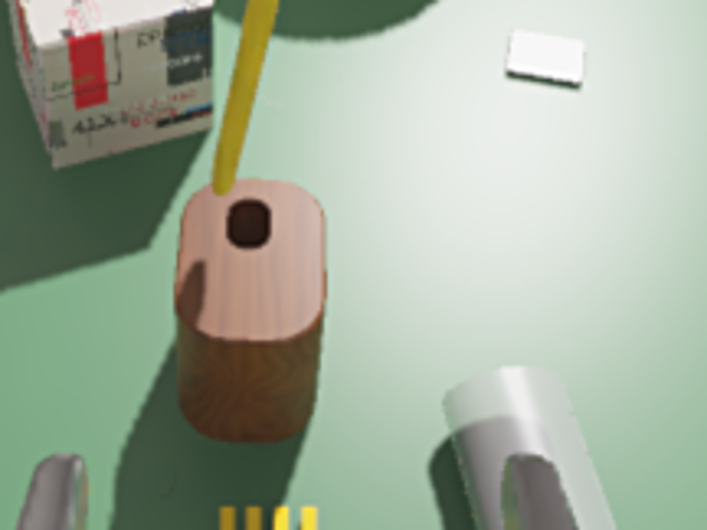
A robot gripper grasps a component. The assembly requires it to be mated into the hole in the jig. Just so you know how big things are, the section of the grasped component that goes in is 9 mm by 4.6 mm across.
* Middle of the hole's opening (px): (249, 223)
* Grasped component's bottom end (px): (220, 185)
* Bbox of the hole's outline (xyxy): [225, 197, 272, 250]
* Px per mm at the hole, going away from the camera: 3.9
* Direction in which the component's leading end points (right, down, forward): [-0.17, 0.66, 0.73]
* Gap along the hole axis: 12 mm
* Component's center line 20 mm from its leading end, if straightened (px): (220, 115)
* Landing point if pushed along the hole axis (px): (220, 223)

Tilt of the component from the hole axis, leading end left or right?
Left

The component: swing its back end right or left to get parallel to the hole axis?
Left

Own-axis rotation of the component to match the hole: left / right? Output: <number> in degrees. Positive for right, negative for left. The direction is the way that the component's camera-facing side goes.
0

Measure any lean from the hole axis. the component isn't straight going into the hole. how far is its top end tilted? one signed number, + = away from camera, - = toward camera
-4°

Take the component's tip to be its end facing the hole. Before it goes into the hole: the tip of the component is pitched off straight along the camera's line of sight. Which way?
Away from the lens

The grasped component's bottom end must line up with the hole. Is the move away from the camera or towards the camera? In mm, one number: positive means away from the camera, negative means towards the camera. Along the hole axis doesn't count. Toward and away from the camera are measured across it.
0
